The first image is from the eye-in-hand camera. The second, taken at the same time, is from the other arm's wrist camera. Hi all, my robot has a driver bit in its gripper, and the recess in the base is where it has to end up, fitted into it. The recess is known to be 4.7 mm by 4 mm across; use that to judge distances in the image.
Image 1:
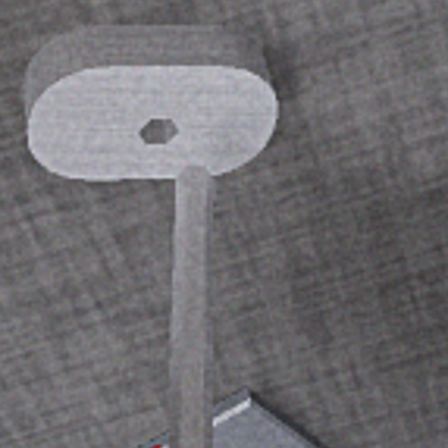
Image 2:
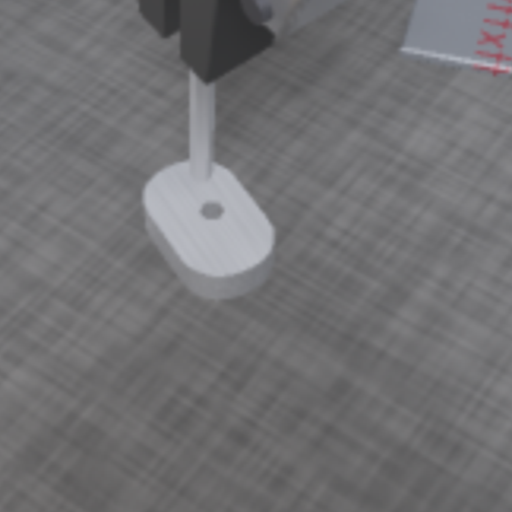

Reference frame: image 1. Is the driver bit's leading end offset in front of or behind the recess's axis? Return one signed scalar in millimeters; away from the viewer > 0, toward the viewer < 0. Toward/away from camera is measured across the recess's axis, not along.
0.4

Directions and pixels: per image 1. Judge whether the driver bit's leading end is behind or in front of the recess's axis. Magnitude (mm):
behind, 0.4 mm

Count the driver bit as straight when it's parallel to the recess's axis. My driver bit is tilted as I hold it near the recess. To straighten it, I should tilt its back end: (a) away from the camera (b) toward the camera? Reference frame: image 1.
a

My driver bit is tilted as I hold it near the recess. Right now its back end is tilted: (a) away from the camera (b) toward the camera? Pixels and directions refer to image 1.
b

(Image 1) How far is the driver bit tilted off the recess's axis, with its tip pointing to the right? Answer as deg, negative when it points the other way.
9

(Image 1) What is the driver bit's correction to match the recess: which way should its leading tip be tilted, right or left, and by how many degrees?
Left, 9 degrees

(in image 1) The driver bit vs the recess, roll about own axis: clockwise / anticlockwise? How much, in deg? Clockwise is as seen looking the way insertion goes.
Unclear from this view: probably between 20 degrees clockwise and 10 degrees anticlockwise. A closer look or another angle would help.
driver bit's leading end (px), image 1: (195, 176)
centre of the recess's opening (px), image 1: (158, 132)
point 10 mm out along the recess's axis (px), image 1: (171, 200)
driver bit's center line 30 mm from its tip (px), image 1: (190, 402)
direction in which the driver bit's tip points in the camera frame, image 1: [0.00, -0.51, 0.86]
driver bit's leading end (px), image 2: (201, 174)
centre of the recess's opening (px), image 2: (212, 210)
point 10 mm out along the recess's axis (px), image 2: (211, 172)
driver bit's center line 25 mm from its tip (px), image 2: (202, 93)
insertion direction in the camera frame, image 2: [-0.03, 0.70, 0.72]
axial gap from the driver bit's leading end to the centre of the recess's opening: 7.0 mm
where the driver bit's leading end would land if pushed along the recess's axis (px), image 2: (201, 200)
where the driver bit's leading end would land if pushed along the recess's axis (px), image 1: (185, 129)
